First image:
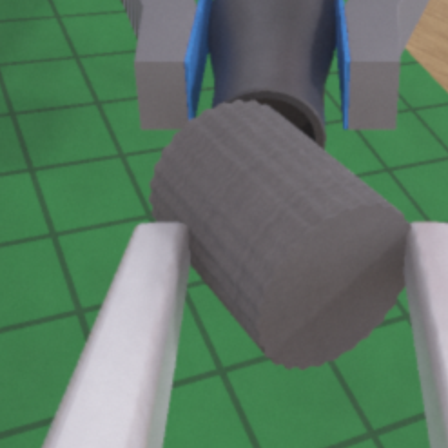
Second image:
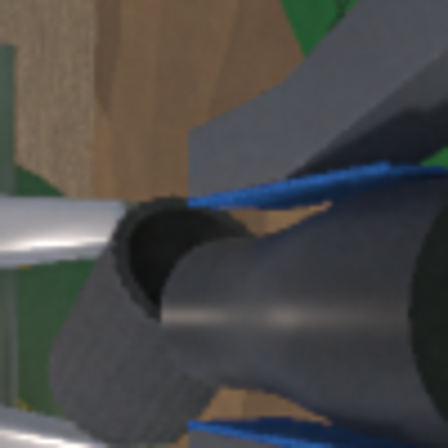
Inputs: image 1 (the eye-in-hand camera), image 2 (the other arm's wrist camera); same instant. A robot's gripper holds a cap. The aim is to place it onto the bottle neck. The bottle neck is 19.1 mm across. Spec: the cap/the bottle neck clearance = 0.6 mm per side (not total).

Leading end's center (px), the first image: (223, 173)
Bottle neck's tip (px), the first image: (266, 140)
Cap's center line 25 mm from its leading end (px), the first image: (319, 267)
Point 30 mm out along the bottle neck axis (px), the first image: (259, 269)
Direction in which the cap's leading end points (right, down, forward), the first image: [-0.56, -0.40, 0.73]
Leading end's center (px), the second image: (198, 267)
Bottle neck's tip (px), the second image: (227, 313)
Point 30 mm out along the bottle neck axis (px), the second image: (134, 313)
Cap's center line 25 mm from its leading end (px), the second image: (136, 365)
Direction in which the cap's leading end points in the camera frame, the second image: [0.41, -0.56, -0.72]
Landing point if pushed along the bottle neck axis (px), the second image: (228, 264)
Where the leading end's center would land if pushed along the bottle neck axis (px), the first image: (227, 141)
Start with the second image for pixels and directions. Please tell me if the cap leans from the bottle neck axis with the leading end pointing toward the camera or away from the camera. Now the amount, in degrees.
Away, 2 degrees
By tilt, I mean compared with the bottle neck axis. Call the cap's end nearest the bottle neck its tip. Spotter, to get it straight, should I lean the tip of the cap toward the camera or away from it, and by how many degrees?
Toward the camera, 2°
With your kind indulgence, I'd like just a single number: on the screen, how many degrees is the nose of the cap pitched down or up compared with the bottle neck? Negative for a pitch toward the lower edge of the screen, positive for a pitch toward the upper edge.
+34°
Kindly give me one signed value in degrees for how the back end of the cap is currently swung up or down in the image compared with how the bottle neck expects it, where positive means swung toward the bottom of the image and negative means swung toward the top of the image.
+34°
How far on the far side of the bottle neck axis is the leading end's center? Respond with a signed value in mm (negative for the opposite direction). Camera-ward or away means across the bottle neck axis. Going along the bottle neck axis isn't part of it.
0
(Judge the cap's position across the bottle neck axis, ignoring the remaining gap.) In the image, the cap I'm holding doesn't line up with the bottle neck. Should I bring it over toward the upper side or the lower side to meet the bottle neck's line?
lower
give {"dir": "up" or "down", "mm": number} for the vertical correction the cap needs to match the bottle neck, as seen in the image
{"dir": "down", "mm": 6}
